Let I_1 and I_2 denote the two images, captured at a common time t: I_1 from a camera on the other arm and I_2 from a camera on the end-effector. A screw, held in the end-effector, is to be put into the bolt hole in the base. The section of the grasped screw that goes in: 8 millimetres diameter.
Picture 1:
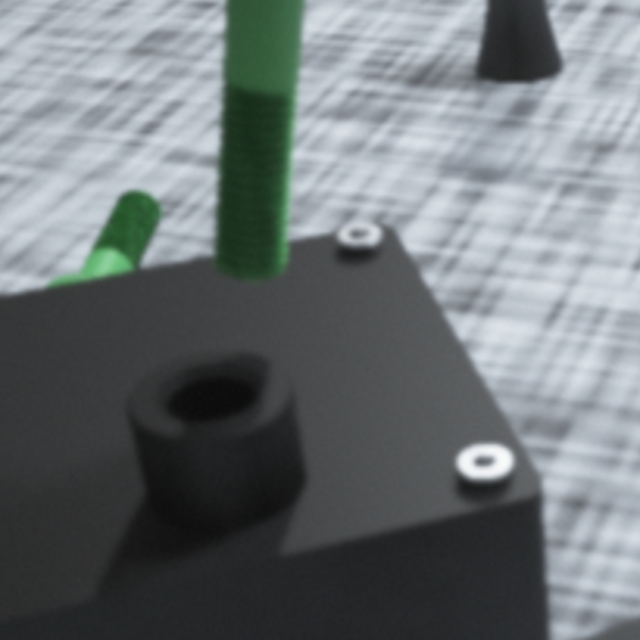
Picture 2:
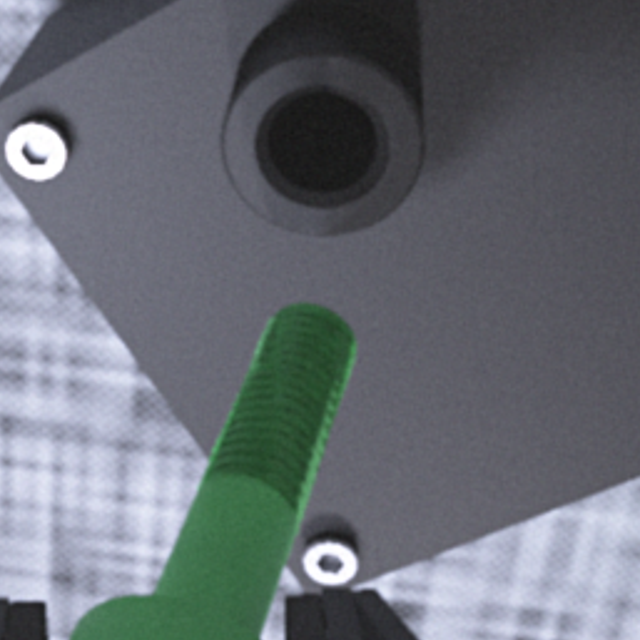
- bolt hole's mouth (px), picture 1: [209, 392]
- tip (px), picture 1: [248, 265]
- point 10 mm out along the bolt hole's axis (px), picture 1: [192, 308]
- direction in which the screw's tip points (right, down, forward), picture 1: [-0.16, 0.81, 0.56]
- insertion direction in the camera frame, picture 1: [0.04, 0.78, 0.62]
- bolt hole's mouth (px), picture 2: [321, 148]
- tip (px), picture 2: [312, 338]
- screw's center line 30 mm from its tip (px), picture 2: [208, 611]
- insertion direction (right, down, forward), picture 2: [0.11, -0.45, 0.88]
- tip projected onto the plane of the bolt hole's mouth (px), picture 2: [316, 295]
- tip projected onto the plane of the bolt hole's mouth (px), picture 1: [258, 321]
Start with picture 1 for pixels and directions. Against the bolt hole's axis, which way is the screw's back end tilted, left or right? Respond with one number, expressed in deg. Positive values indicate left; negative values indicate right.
-12
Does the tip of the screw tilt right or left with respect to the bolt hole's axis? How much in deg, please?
left, 12°
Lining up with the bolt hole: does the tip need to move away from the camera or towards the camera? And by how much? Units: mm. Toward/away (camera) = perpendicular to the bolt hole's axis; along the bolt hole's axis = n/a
towards, 13 mm
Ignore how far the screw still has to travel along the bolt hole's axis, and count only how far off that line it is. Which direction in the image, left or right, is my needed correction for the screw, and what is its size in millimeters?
Left, 6 mm
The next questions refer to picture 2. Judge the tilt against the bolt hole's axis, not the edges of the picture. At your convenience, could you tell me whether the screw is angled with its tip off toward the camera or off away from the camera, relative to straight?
Toward
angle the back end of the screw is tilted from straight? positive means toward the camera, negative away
-7°
